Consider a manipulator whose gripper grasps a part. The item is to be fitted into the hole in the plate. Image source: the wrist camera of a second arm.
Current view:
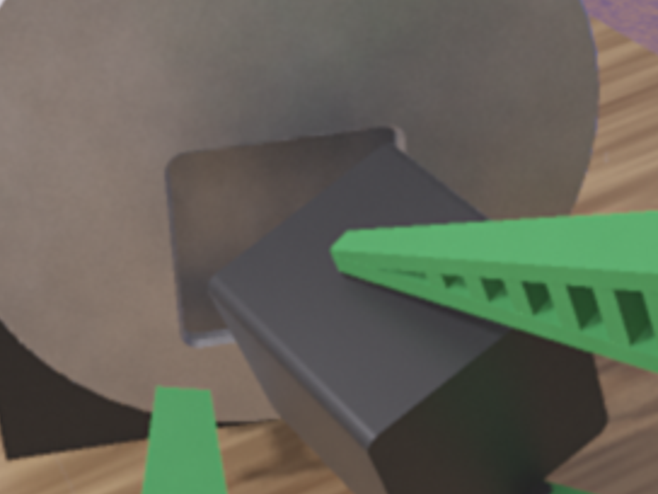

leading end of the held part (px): [332, 284]
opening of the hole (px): [288, 241]
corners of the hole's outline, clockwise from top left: [169, 159], [400, 127], [394, 314], [186, 345]
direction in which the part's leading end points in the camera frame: [-0.52, -0.60, 0.61]
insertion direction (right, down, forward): [-0.17, -0.68, 0.72]
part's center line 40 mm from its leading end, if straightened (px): [390, 438]
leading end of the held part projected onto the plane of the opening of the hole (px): [317, 244]
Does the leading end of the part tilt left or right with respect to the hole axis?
left
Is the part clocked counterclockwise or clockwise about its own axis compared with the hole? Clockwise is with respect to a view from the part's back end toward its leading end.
counterclockwise
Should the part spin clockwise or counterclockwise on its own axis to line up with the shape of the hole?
clockwise
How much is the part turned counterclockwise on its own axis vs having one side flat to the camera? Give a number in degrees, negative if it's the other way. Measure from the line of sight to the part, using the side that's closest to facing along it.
-15
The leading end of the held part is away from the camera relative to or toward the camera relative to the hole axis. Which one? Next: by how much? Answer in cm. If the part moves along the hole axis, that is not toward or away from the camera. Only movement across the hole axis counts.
away, 0.29 cm
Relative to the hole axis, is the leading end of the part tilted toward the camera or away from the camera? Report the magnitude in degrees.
toward, 8°
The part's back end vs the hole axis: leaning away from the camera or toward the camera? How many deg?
away, 8°
